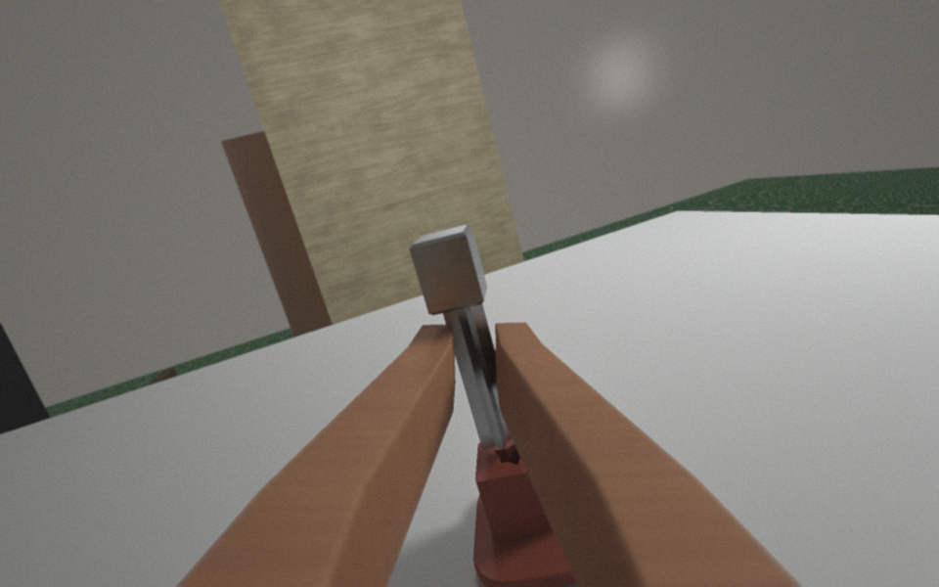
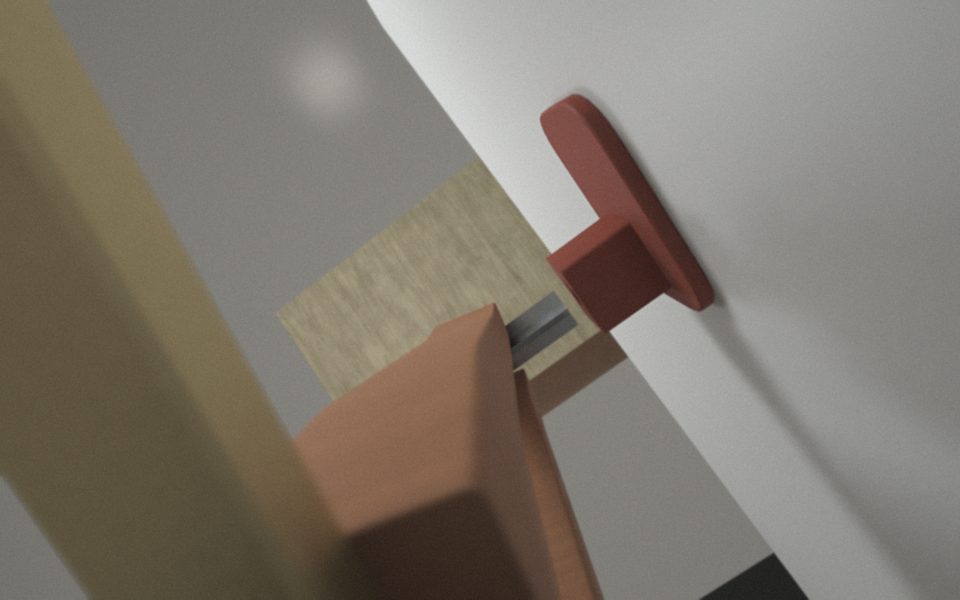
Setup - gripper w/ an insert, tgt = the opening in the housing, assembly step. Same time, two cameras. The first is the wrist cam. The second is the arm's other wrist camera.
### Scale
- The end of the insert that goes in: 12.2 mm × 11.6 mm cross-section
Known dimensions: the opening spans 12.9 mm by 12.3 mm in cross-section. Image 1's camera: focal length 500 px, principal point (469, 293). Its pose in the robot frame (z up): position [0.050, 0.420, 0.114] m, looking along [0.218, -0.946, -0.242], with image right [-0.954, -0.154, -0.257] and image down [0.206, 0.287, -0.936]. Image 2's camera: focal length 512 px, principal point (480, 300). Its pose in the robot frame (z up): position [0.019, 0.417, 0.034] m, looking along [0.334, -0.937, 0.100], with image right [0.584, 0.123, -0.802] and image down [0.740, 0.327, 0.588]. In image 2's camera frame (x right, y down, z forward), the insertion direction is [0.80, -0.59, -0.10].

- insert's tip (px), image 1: (498, 439)
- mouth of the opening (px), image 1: (510, 454)
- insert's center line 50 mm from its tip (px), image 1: (457, 292)
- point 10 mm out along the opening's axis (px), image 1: (502, 426)
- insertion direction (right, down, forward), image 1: [0.26, 0.94, 0.24]
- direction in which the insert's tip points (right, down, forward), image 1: [0.26, 0.94, 0.24]
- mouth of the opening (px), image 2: (573, 294)
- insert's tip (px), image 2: (565, 307)
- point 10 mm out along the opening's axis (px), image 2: (545, 315)
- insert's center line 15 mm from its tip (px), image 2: (524, 337)
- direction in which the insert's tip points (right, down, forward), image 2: [0.80, -0.59, -0.10]
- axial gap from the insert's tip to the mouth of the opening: 4 mm
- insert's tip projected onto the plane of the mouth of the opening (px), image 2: (576, 299)
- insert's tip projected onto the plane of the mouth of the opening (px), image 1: (501, 450)

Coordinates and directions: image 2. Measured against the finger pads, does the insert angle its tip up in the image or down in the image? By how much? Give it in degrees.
up, 13°

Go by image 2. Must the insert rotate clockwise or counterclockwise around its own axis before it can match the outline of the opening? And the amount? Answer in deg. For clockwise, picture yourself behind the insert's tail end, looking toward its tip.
counterclockwise, 2°

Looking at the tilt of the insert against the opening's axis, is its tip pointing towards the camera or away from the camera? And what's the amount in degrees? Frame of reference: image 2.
0°

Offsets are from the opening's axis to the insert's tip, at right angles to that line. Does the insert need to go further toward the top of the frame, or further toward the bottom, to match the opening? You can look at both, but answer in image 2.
Further toward the top

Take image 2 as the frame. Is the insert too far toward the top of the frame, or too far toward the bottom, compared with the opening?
Too far toward the bottom

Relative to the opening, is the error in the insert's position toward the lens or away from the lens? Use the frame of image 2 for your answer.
Away from the lens
